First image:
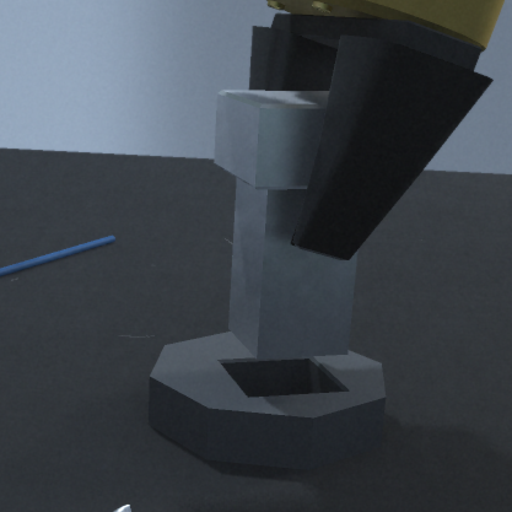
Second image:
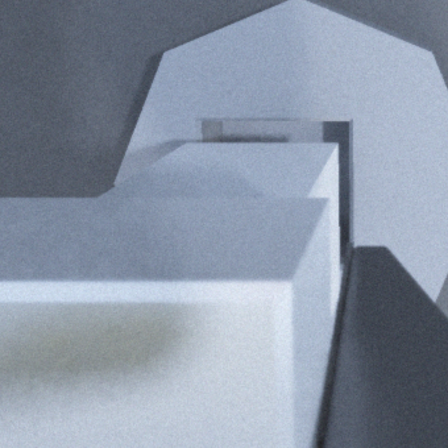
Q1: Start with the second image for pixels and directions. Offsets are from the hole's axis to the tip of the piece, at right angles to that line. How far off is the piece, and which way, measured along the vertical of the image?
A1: 0.8 mm toward the bottom

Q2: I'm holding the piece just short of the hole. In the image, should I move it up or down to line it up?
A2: up
